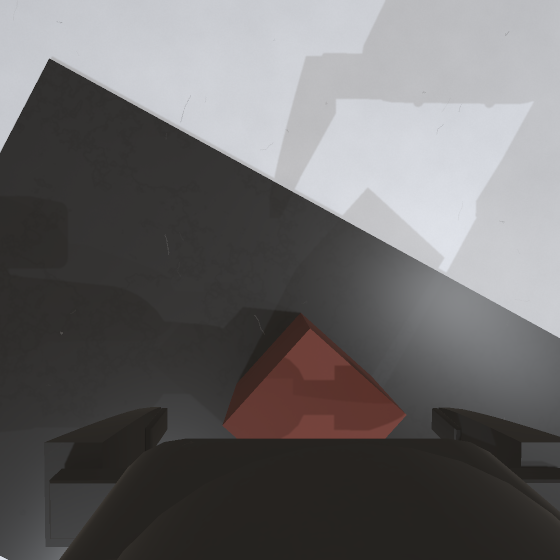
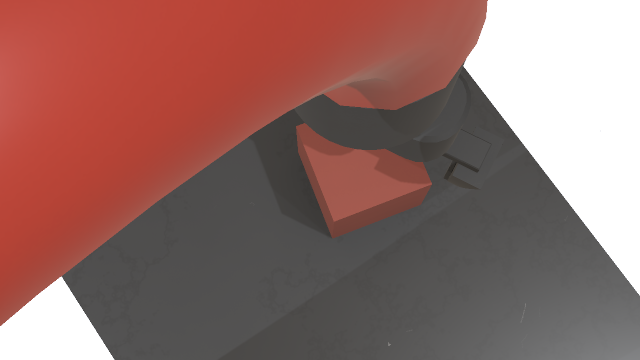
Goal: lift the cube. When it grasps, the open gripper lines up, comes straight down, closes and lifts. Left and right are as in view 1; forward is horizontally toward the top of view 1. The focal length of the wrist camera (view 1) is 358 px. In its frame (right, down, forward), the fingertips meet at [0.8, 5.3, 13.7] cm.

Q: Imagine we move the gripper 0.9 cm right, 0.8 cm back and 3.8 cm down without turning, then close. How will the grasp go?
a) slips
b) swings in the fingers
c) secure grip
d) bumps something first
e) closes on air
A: c

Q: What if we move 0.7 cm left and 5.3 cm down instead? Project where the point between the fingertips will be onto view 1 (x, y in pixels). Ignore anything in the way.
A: [279, 376]

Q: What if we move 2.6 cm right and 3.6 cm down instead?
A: [349, 387]

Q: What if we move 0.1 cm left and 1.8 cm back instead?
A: [298, 465]

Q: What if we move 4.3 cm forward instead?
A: [300, 306]

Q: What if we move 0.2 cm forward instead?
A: [300, 413]

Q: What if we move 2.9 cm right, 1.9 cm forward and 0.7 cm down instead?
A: [371, 362]

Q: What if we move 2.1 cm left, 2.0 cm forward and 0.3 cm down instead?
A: [245, 364]

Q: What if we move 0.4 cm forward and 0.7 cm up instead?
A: [301, 413]
